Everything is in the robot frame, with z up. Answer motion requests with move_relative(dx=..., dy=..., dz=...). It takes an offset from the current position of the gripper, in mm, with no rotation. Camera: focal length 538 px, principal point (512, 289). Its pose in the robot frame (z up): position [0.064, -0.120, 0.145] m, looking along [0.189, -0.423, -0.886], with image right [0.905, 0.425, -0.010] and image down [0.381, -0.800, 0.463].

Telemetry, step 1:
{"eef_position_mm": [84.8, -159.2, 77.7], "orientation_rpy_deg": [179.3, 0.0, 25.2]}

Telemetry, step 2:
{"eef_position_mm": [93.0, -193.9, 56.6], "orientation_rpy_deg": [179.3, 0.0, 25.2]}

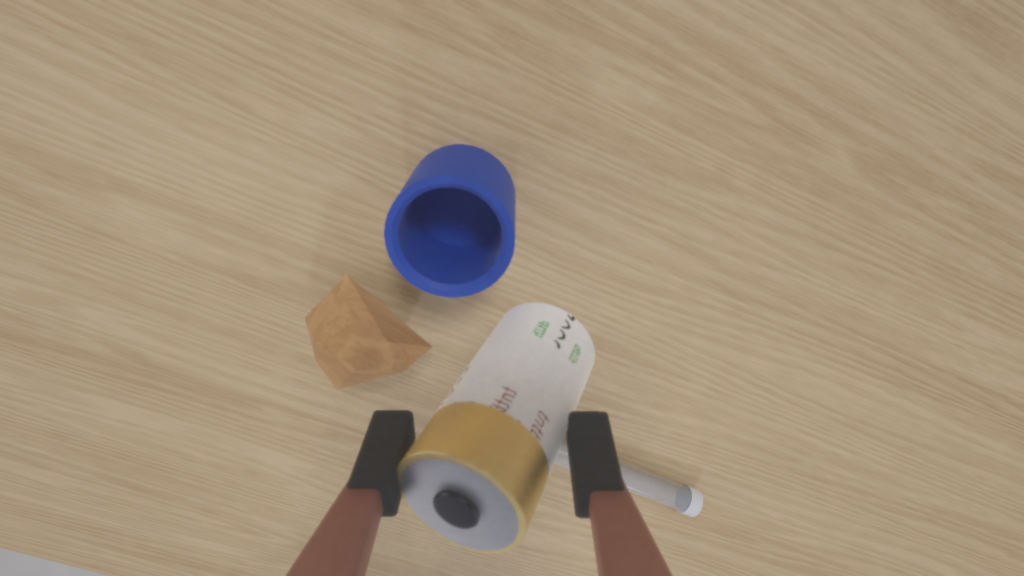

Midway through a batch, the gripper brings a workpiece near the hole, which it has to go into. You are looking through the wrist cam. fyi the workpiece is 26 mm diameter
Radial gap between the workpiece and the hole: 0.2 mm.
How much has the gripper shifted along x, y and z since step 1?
[8.2, -34.7, -21.1]
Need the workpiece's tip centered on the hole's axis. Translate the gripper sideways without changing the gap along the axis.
move_relative(dx=-32.1, dy=11.7, dz=0.0)
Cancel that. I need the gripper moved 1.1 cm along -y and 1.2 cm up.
move_relative(dx=0.0, dy=-11.0, dz=12.0)
